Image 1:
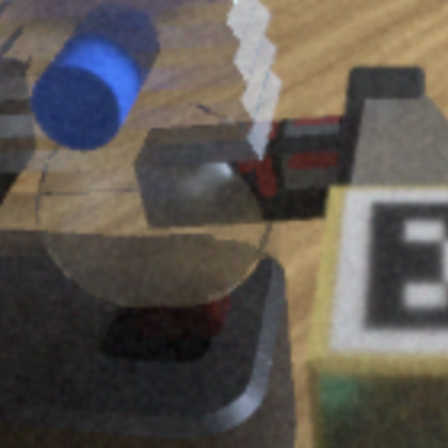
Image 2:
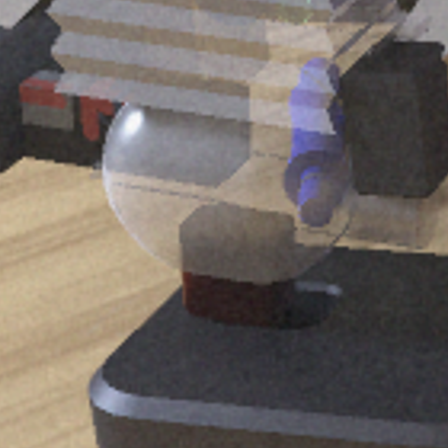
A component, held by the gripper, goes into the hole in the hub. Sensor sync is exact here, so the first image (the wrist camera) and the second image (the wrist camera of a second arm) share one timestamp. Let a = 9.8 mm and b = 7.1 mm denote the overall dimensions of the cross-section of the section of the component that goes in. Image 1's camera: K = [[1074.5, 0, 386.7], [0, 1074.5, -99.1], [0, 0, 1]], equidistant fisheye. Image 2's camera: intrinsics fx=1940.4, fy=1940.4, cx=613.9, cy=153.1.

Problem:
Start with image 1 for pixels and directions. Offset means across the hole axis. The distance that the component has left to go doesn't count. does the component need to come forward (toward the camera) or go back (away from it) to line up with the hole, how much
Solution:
forward, 1.1 mm
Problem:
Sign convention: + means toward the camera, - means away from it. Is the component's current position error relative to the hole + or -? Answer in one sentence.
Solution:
The error is -.
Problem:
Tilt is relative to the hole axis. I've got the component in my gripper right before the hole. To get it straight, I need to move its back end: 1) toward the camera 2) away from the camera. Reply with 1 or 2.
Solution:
1
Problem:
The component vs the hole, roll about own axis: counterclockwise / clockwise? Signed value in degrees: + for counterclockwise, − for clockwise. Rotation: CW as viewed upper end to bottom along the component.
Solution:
0
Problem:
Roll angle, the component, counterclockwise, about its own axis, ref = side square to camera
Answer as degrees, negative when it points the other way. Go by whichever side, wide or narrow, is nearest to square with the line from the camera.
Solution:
-19
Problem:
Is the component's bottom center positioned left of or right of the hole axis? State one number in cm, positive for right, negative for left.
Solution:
0.32
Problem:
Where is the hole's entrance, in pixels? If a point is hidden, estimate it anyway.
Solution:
x=155, y=333
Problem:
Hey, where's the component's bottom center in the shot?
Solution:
x=183, y=319
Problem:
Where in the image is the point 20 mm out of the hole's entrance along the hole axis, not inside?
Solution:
x=132, y=171
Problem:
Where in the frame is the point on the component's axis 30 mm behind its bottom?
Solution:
x=123, y=64
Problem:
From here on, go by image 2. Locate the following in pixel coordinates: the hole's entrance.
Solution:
x=275, y=303
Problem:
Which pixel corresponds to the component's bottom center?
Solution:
x=240, y=305
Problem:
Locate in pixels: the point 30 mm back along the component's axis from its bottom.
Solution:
x=229, y=9
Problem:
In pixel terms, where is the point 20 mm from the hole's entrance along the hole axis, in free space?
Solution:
x=250, y=110
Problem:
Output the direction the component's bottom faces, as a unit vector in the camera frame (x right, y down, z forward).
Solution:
[-0.05, 0.91, 0.41]
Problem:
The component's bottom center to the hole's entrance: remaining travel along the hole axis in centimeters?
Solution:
0.06 cm
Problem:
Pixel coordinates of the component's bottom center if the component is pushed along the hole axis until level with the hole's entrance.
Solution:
x=241, y=310
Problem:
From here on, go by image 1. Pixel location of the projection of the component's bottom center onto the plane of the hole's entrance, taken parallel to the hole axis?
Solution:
x=184, y=323
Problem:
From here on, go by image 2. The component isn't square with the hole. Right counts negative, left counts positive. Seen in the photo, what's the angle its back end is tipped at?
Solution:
-5°
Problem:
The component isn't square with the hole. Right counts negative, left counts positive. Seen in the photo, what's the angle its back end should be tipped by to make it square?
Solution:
5°
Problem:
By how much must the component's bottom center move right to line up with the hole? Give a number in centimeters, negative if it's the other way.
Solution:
0.33
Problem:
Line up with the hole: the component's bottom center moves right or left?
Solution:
Right
